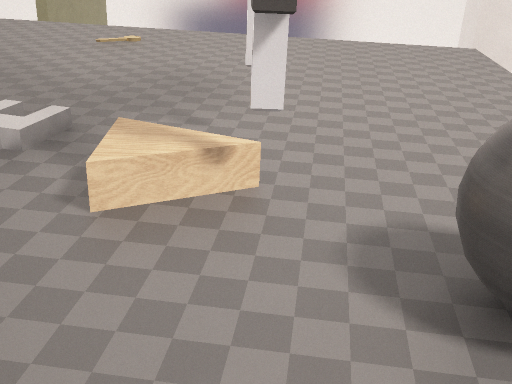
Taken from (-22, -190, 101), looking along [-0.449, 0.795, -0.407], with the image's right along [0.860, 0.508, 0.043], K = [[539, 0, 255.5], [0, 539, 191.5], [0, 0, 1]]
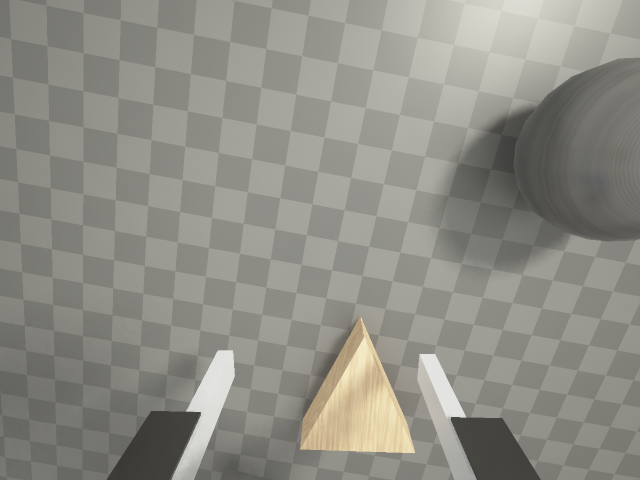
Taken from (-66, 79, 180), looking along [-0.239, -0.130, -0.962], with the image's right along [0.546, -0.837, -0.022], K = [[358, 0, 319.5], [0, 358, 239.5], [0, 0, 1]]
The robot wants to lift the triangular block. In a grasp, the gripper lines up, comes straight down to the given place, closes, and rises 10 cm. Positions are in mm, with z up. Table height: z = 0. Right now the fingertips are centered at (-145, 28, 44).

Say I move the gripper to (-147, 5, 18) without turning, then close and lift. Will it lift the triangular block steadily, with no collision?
Yes
